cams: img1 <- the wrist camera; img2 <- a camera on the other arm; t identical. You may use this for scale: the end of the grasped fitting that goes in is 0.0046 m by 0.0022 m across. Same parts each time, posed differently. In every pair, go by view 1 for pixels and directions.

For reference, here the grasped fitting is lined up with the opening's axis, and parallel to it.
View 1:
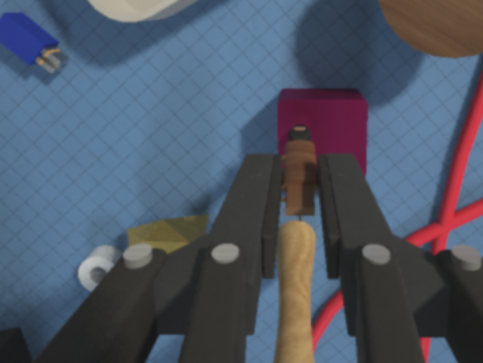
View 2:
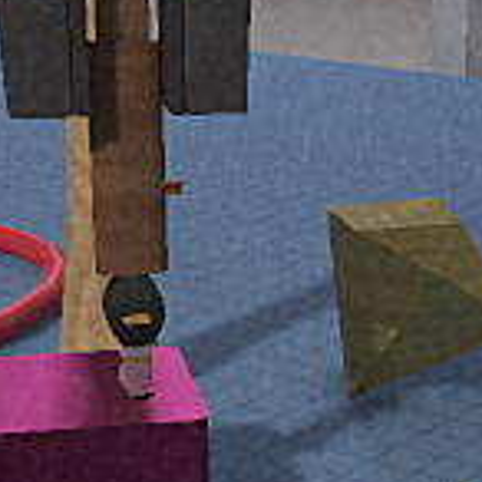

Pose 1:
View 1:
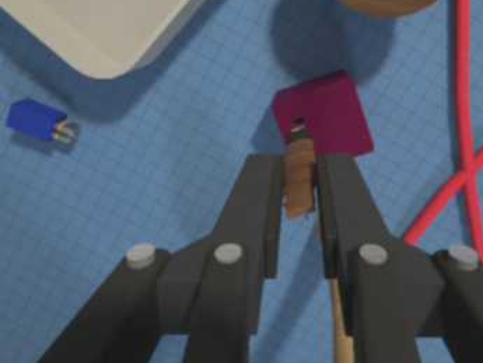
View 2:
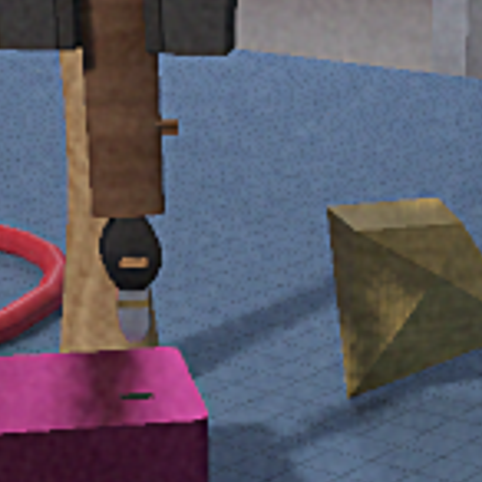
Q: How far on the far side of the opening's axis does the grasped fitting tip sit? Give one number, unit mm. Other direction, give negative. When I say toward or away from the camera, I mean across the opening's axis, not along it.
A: 0.1

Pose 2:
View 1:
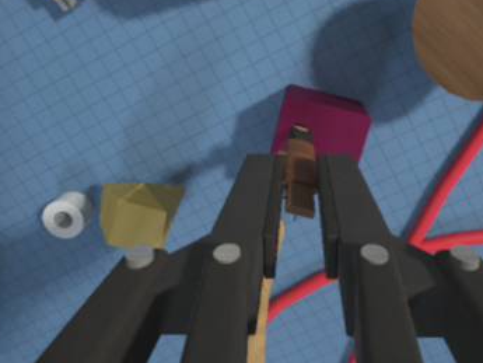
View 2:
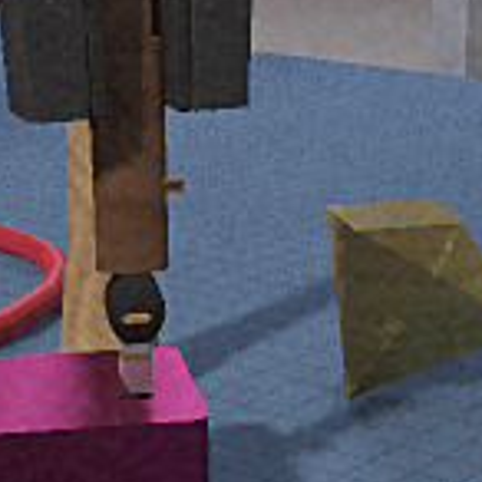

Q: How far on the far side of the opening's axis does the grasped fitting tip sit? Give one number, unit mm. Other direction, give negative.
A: 0.0

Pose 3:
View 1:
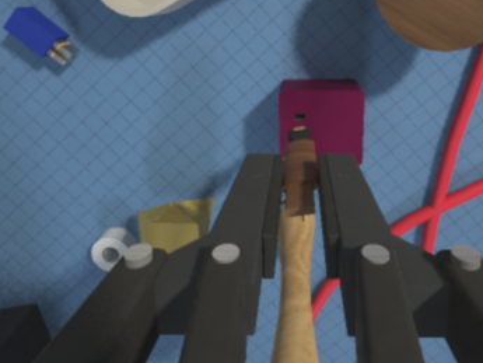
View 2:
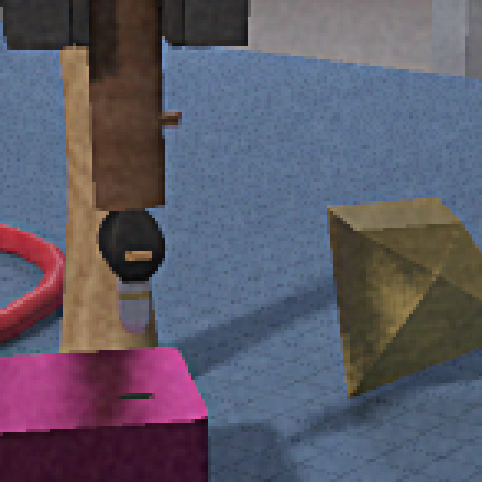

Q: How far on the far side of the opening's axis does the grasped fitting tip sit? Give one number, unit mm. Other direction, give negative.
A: 1.6

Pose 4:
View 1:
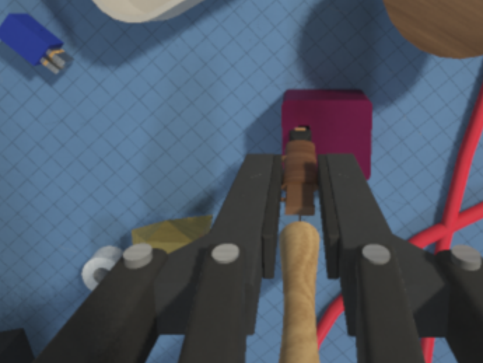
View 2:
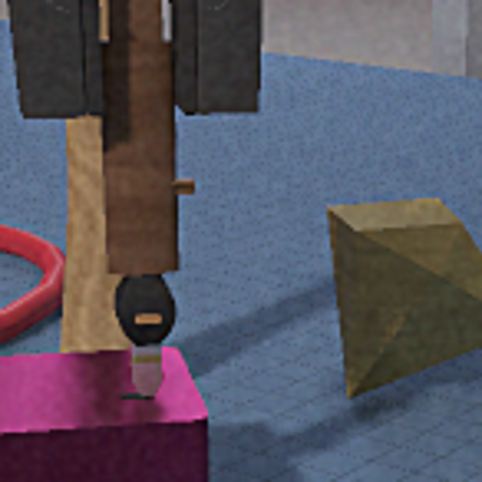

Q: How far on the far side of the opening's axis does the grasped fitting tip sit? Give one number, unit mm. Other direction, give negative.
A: 0.0

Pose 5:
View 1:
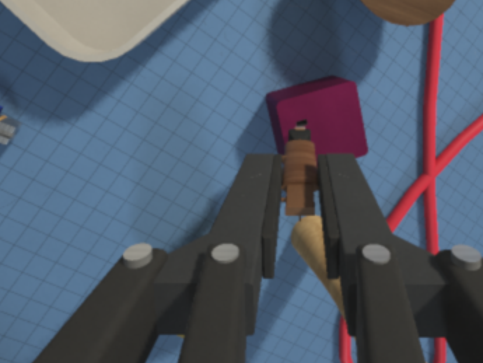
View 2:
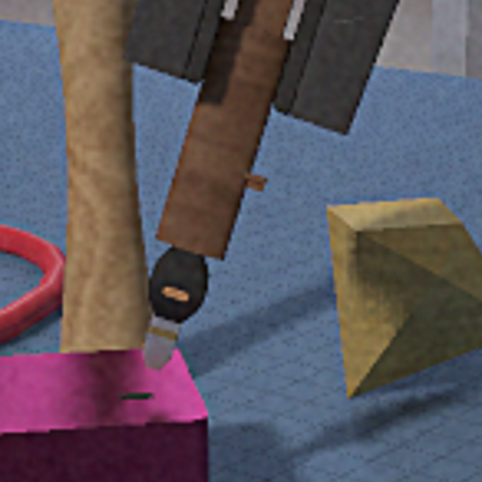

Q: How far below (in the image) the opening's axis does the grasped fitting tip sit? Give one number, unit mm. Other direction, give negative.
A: 0.7
